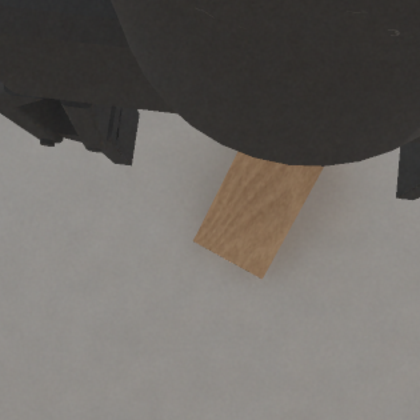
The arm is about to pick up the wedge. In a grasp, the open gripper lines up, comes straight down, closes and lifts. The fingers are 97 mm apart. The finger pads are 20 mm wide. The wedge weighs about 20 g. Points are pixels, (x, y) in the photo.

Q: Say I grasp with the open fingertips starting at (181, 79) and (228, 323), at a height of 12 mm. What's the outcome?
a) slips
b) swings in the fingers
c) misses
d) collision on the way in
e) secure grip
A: a
